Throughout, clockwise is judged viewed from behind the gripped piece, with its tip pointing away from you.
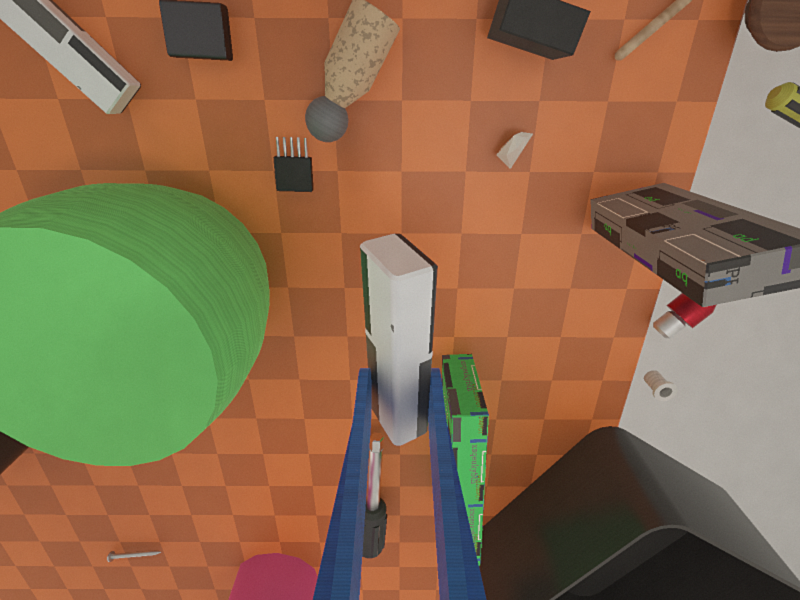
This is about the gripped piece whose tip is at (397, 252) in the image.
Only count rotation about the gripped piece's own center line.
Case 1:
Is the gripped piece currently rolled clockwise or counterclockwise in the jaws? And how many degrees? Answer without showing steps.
Clockwise, 29°
